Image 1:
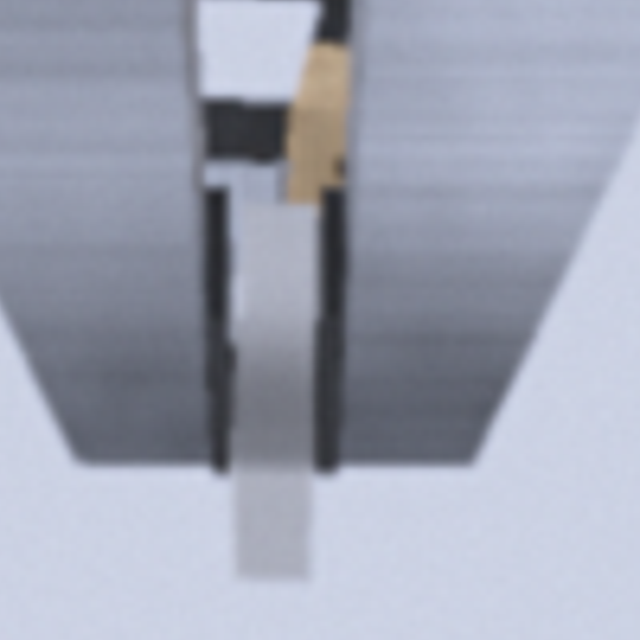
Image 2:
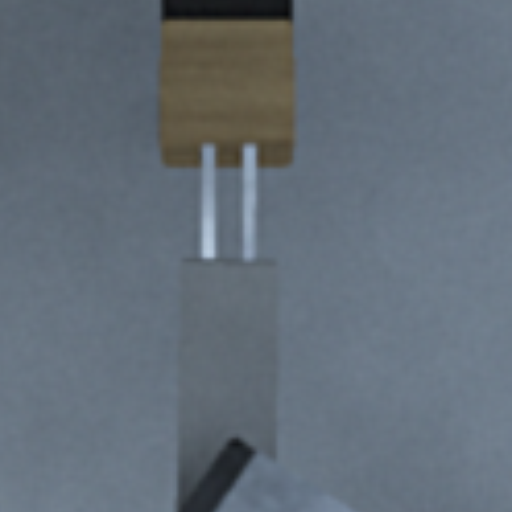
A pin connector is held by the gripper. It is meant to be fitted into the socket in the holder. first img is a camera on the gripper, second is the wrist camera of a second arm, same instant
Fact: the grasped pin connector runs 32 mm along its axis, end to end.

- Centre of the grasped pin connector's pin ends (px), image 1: (282, 187)
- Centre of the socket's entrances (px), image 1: (347, 191)
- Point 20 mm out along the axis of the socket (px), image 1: (306, 384)
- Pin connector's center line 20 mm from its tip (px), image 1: (275, 384)
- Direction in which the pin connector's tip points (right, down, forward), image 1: [0.00, -0.57, 0.82]
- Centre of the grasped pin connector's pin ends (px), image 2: (229, 146)
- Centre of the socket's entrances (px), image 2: (227, 157)
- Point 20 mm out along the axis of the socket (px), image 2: (227, 465)
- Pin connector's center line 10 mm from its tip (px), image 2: (228, 302)
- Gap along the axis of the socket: 0.0002 m
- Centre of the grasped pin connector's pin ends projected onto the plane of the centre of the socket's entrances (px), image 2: (229, 143)
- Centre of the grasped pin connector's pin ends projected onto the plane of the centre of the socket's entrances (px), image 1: (282, 185)
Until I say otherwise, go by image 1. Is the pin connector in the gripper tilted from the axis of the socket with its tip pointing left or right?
Left
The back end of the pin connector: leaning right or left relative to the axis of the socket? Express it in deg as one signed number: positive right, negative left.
6
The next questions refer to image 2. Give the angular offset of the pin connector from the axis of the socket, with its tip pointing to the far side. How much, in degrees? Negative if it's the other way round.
-6
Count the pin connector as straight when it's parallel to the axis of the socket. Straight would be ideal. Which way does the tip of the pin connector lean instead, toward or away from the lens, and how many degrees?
Toward the lens, 6°
